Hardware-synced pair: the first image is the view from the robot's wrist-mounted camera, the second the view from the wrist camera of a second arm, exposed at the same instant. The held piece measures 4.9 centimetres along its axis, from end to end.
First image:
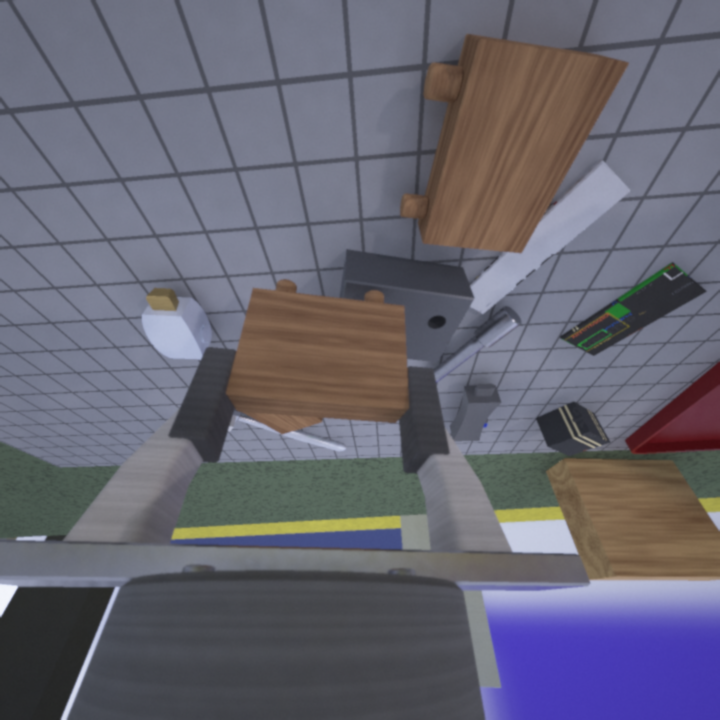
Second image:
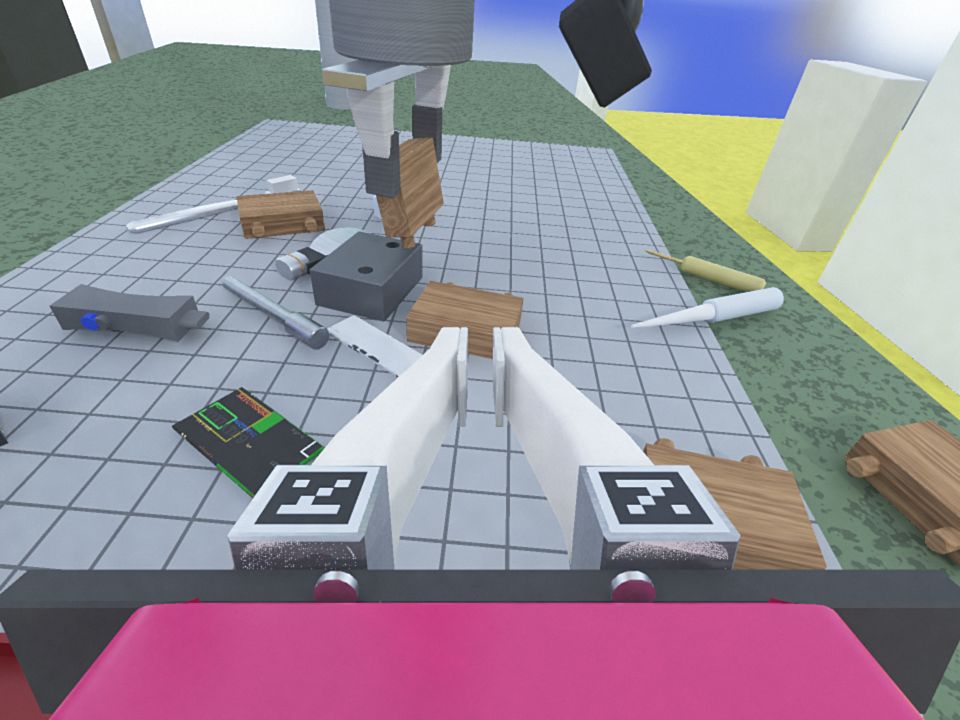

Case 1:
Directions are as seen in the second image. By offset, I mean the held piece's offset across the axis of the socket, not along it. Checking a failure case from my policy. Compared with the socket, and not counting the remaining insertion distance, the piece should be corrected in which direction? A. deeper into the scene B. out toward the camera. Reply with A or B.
B
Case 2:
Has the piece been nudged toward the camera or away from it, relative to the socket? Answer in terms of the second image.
Away from it
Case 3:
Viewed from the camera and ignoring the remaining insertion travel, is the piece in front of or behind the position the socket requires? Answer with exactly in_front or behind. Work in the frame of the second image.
behind
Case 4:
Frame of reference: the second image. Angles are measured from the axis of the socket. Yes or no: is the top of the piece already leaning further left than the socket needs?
yes
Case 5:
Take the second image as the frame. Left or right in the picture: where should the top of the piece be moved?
Right
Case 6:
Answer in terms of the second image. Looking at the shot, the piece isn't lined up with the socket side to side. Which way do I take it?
Left
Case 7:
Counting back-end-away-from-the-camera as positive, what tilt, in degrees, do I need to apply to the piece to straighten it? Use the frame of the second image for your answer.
-5 degrees
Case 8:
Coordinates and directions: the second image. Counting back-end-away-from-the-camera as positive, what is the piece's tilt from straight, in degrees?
5 degrees
